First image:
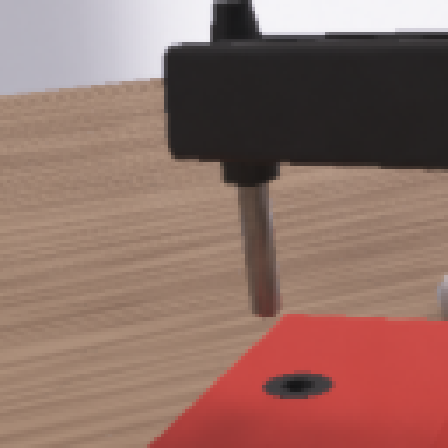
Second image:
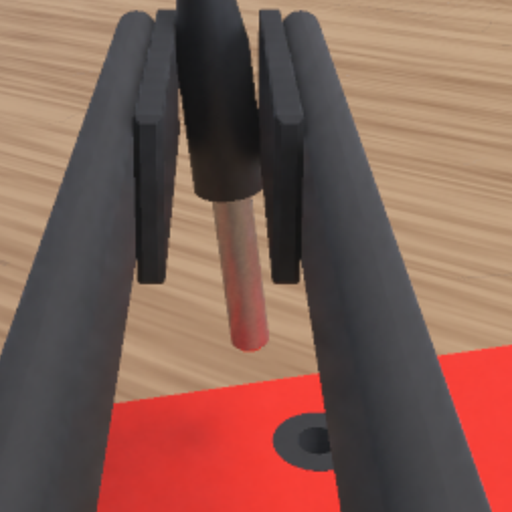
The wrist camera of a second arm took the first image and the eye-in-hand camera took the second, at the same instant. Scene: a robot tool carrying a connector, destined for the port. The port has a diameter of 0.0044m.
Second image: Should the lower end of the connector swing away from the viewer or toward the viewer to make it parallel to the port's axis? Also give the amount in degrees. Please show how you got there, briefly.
If it were straight, the connector would be seen about 57° from end-on
It's seen about 57° from end-on
Its top leans 57 - 57 = 0°
Answer: 0°

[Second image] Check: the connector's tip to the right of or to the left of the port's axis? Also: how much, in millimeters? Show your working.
Lower end at (251, 344), port at (317, 440)
Gap along the axis ≈ 12.0 mm
Pushed straight in, it lands at (253, 442)
Its miss has a component of 64.4 px to the left
Scale that way ≈ 9.41 px/mm
Offset = 64.4 / 9.41 = 6.8 mm
Answer: left, 6.8 mm

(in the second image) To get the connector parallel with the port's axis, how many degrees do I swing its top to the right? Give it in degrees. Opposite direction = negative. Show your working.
Lower end at (251, 344)
30 mm back along its center line: (215, 71)
If it were straight, that would be at (243, 68)
The difference has a component of 28.5 px to the left
At about 10.51 px/mm, that's 28.5 / 10.51 = 2.7 mm
Its top leans asin(2.7 / 30) = 5° that way, so its lower end points to the right
Answer: 5
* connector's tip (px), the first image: (267, 314)
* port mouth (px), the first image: (298, 385)
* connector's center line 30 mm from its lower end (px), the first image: (240, 80)
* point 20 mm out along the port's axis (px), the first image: (289, 240)
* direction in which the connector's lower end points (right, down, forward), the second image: [0.12, 0.95, 0.29]
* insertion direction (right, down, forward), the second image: [0.03, 0.96, 0.28]
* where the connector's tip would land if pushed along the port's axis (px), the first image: (273, 403)
